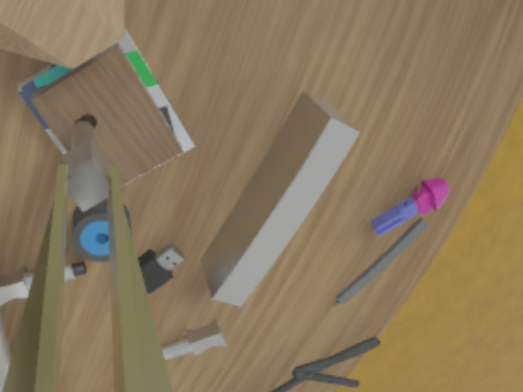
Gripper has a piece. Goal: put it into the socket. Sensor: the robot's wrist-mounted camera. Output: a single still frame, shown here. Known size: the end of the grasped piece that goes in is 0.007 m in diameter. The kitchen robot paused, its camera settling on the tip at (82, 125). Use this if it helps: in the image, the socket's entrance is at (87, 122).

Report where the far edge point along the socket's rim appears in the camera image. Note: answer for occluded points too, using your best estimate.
(87, 130)
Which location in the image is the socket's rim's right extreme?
(96, 122)
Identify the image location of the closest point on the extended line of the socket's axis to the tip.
(87, 124)
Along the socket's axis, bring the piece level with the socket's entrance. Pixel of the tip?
(82, 122)
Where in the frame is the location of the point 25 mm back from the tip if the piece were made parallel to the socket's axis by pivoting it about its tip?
(81, 151)
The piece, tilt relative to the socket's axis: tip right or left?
Left
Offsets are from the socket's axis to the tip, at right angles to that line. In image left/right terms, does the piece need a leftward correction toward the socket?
No
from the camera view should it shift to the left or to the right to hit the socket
to the right
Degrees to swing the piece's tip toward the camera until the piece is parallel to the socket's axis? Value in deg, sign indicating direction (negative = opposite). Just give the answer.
0
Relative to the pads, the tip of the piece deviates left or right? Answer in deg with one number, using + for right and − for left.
-3
